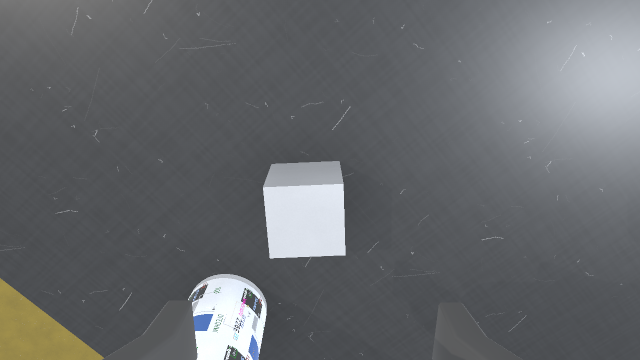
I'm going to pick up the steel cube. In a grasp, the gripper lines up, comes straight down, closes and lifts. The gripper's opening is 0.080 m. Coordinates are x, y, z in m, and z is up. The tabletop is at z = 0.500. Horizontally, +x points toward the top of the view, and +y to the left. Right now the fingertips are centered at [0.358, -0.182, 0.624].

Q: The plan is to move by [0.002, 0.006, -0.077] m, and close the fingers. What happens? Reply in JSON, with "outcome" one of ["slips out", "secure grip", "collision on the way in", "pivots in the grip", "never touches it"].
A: {"outcome": "never touches it"}

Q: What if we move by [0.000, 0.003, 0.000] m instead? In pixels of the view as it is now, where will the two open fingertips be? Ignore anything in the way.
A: [184, 330] and [425, 332]
